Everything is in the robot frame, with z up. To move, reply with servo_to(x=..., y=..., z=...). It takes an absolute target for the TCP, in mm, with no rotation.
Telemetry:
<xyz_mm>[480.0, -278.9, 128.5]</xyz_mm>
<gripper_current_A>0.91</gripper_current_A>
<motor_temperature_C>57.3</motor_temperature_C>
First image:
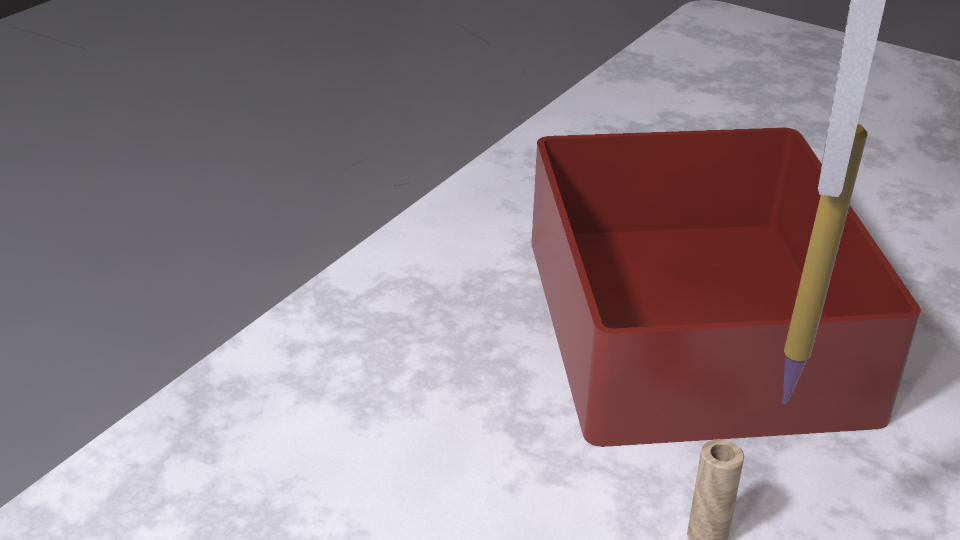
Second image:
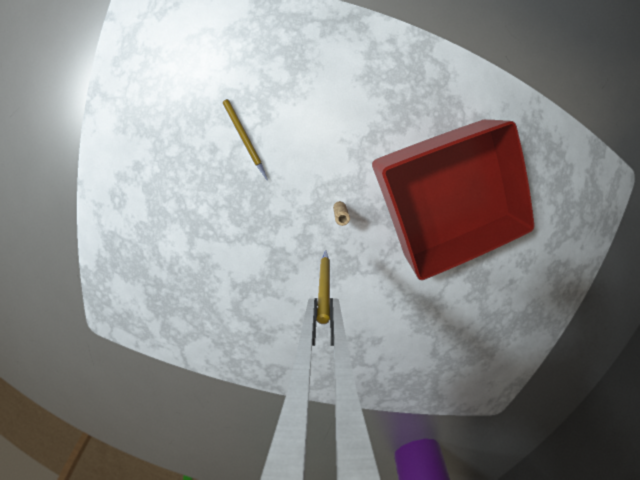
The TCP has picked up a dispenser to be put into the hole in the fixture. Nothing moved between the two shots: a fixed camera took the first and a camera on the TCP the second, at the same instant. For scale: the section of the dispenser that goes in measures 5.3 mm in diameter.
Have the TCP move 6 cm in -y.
servo_to(x=480.0, y=-338.9, z=128.5)
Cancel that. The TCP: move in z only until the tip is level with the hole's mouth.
servo_to(x=480.0, y=-278.9, z=96.4)
